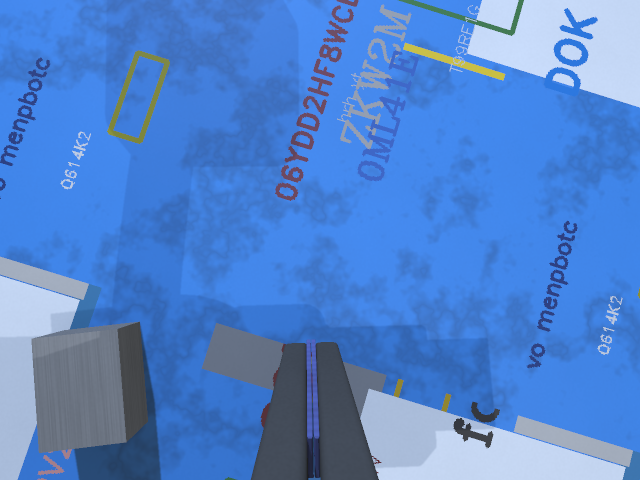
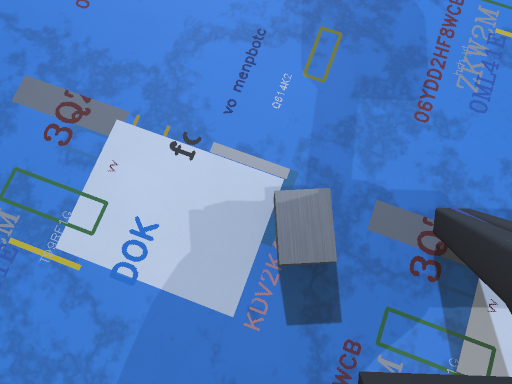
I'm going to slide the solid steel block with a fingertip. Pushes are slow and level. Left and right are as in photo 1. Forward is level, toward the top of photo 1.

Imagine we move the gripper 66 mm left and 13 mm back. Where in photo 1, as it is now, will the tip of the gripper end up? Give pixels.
[75, 404]

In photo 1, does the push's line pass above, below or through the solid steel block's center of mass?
Below it

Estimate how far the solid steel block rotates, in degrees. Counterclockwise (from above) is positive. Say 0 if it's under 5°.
-47
